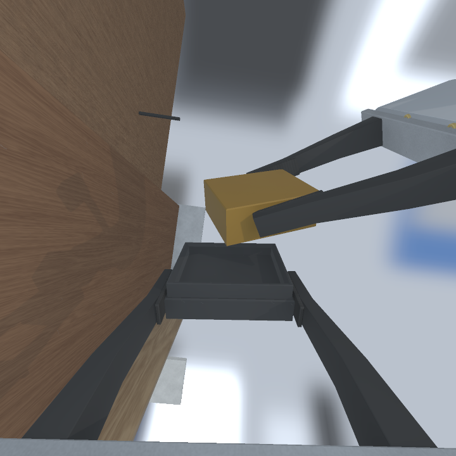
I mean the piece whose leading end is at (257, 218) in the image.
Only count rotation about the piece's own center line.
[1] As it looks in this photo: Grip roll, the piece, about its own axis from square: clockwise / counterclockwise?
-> Counterclockwise
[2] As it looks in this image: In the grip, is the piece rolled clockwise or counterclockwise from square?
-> Counterclockwise
